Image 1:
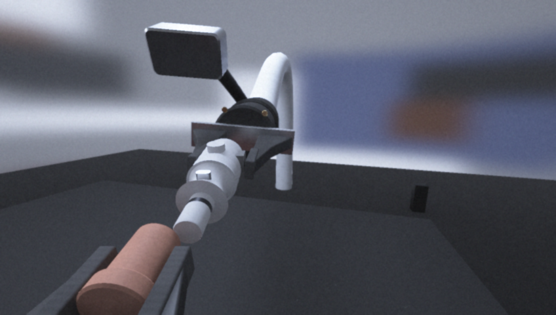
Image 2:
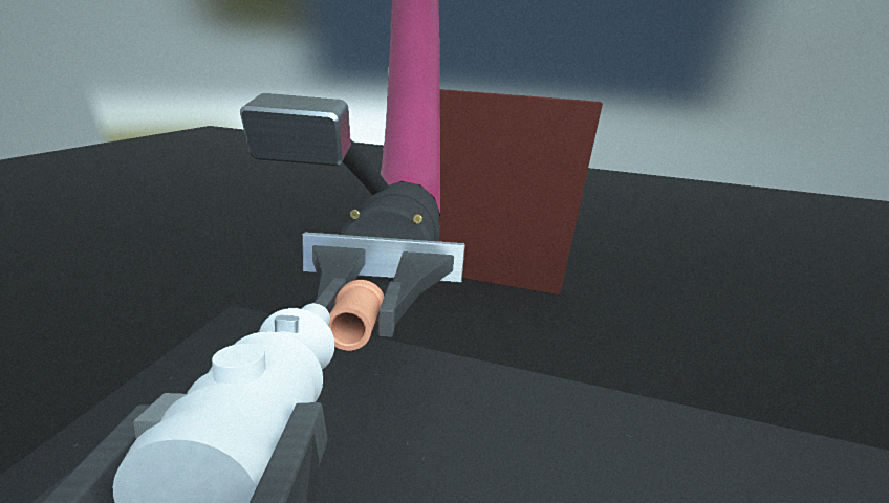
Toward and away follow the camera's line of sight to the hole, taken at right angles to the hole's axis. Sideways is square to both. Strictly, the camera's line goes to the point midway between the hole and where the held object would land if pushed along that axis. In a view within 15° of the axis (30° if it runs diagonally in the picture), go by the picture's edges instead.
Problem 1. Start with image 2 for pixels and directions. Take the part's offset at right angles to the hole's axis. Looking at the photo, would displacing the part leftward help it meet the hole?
No
